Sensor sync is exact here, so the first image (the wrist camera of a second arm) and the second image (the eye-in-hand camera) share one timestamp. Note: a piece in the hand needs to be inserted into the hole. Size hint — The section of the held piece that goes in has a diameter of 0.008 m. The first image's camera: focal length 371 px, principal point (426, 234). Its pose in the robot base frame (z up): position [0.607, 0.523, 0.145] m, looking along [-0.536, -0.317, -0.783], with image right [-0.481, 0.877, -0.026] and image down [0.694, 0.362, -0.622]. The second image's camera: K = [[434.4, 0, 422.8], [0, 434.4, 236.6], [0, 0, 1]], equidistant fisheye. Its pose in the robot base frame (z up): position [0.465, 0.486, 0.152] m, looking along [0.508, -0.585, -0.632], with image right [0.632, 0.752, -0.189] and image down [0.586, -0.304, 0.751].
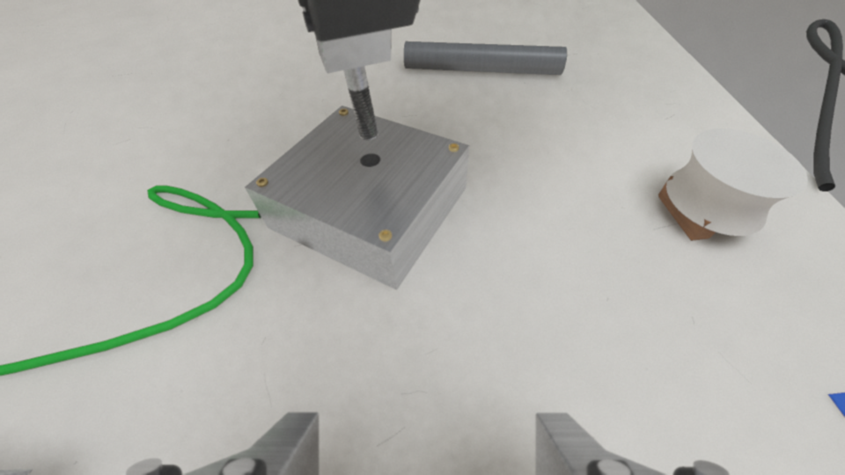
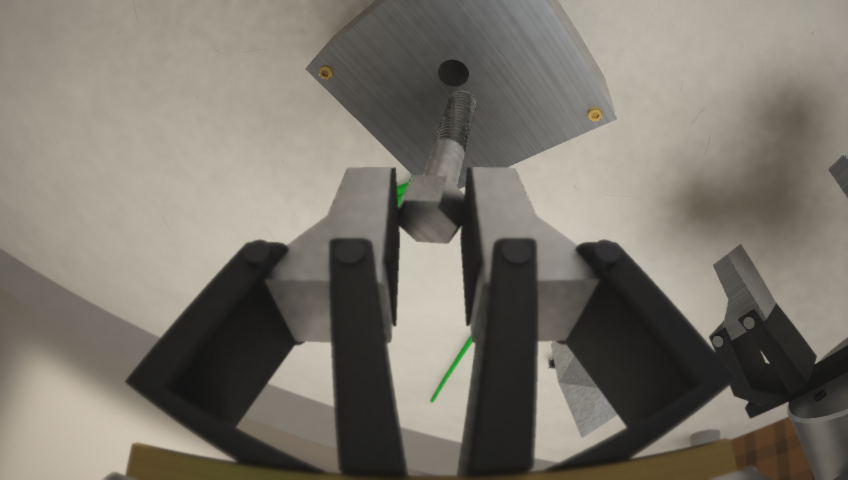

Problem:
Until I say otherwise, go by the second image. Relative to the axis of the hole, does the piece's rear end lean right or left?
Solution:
left
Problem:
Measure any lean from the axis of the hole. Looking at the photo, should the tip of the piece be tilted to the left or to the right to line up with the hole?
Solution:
To the left.
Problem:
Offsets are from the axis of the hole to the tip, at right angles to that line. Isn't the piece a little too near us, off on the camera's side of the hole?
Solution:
Yes
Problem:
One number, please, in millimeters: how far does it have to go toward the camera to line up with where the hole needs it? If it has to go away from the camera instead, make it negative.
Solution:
-1.4 mm
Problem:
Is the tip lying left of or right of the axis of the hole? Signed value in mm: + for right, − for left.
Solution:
4.7
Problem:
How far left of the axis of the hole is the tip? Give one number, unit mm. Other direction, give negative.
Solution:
-4.7
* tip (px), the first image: (369, 134)
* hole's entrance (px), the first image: (370, 160)
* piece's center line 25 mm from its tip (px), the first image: (355, 76)
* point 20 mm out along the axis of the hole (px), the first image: (363, 122)
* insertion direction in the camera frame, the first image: [0.03, 0.62, 0.78]
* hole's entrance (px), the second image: (453, 73)
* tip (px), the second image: (462, 102)
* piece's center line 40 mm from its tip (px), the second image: (431, 208)
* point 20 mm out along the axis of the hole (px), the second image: (443, 107)
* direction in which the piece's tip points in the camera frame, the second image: [0.23, -0.77, 0.60]
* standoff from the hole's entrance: 17.0 mm
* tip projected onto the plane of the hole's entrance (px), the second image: (469, 73)
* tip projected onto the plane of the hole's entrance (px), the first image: (374, 166)
